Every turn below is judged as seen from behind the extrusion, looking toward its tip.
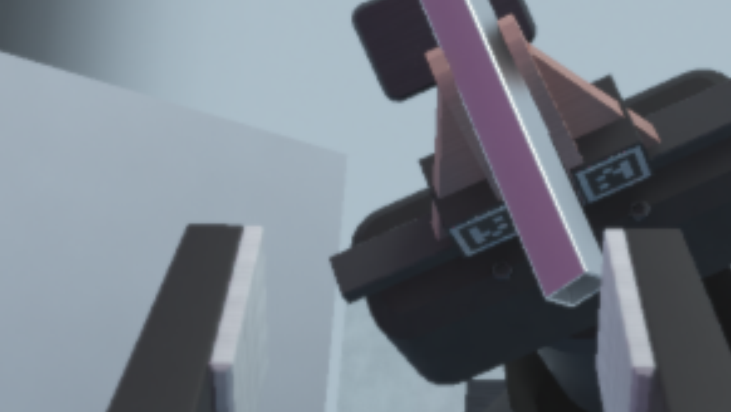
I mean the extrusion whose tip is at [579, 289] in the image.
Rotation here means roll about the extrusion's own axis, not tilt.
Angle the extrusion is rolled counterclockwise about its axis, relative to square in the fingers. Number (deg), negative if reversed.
-22.2
